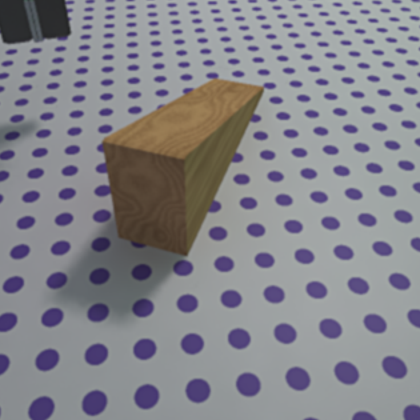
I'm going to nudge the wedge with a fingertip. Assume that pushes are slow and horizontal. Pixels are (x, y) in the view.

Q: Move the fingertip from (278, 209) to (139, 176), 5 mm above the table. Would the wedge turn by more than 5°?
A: Yes
